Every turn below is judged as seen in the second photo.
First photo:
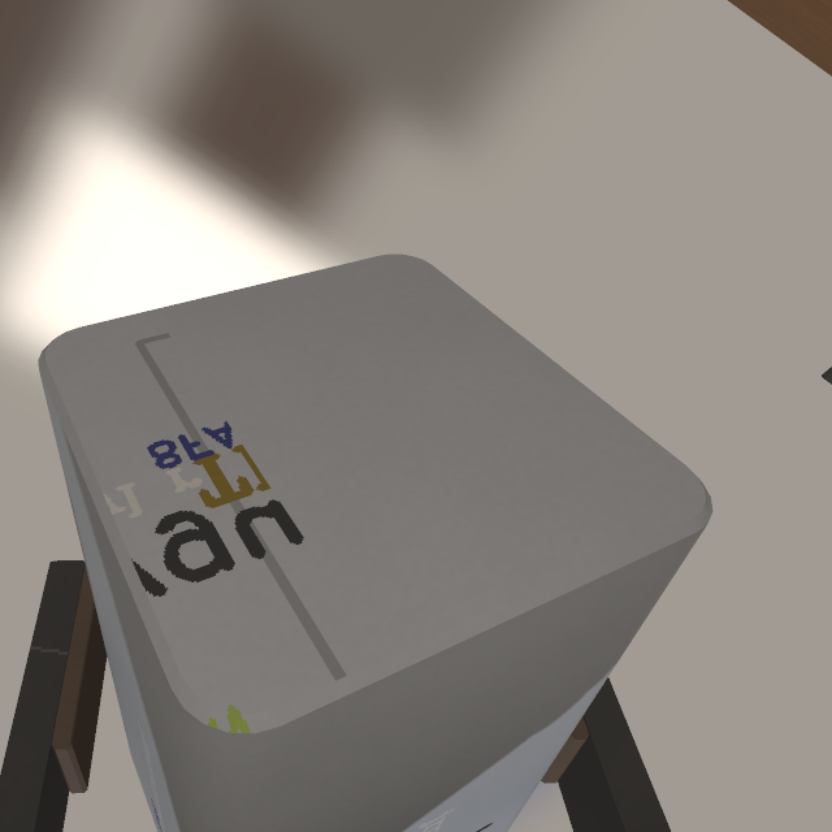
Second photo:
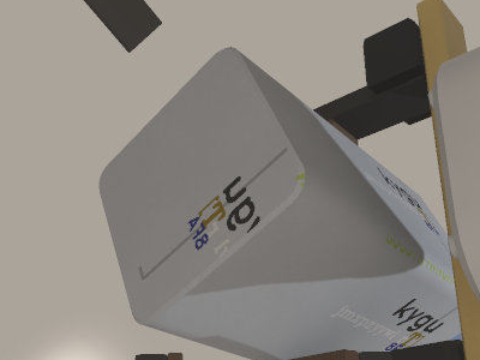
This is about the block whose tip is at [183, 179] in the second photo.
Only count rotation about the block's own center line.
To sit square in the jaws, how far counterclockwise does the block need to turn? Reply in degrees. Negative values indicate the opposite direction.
-24.2
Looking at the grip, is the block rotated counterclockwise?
Yes
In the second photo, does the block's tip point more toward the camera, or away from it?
Toward
